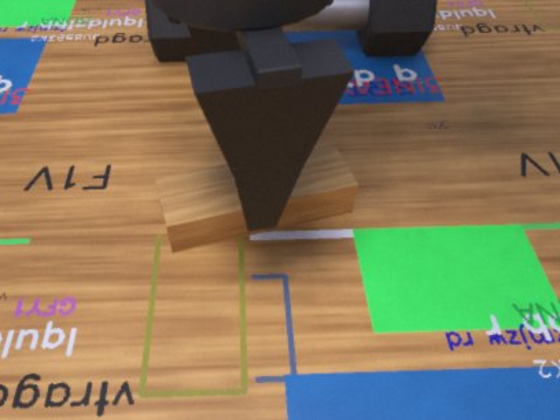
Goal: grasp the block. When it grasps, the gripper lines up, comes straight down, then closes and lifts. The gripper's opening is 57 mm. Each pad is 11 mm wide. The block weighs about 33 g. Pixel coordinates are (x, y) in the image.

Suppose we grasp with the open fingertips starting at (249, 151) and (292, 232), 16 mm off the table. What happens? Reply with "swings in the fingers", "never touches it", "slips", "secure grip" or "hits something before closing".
secure grip
